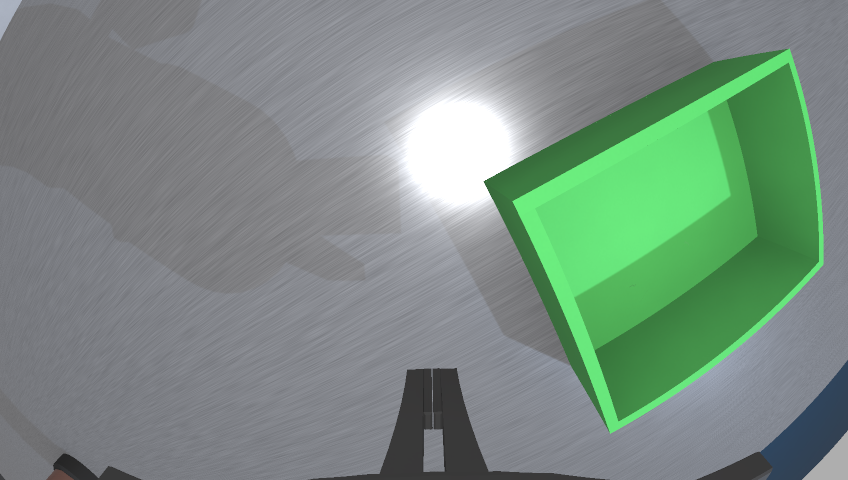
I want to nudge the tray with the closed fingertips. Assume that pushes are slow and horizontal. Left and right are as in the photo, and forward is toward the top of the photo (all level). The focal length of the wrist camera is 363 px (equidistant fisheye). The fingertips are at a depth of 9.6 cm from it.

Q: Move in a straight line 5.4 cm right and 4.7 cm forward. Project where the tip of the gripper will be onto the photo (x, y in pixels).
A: (636, 213)

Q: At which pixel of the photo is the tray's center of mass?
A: (681, 222)

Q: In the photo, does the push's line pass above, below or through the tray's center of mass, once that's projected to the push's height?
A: Above it

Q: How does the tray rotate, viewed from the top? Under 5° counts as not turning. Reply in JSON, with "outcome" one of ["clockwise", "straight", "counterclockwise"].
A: {"outcome": "clockwise"}

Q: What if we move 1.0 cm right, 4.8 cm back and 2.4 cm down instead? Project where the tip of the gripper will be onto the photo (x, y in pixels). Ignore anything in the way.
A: (455, 434)

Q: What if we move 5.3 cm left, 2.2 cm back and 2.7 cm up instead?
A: (239, 478)
